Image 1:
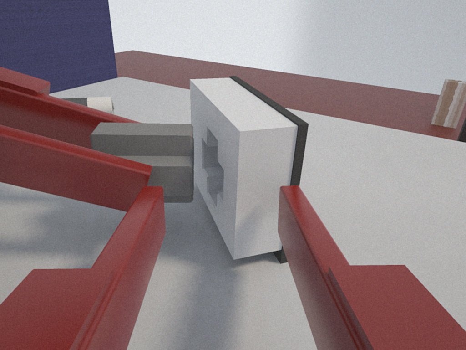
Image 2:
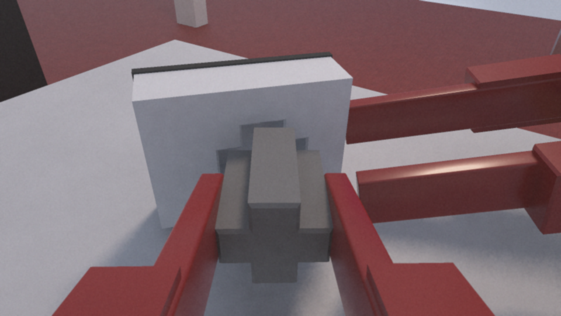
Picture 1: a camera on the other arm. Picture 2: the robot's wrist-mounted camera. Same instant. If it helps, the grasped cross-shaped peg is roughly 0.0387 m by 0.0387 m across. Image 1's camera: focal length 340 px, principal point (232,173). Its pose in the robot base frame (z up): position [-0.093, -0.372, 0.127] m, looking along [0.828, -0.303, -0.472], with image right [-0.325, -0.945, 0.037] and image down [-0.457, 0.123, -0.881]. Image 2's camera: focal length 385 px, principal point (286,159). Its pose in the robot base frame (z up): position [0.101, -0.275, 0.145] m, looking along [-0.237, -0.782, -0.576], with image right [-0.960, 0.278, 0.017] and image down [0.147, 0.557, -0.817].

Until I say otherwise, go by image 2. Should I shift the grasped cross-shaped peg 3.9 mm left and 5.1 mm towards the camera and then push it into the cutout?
Not yet. That move goes the wrong way. Tilt the grasped cross-shaped peg's back end 14° right and 5° away from the camera, pivoting on its leading end. Move the grasped cross-shaped peg 3.9 mm left and 5.1 mm away from the camera. Then guide it straight in.
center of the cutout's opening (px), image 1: (211,169)
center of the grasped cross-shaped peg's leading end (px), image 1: (193,163)
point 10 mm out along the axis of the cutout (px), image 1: (194,171)
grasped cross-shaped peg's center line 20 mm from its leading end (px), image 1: (155,163)
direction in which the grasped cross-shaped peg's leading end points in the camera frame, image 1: [1.00, 0.00, 0.09]
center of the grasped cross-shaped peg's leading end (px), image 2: (274,164)
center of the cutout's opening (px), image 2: (263,162)
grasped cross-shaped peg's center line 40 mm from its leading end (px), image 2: (274,229)
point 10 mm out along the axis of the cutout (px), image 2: (269,174)
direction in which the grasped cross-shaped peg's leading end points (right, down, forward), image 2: [-0.03, -0.57, 0.82]
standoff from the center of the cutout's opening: 10.9 mm
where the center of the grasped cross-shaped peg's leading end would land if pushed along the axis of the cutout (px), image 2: (268,150)
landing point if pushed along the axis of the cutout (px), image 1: (212,161)
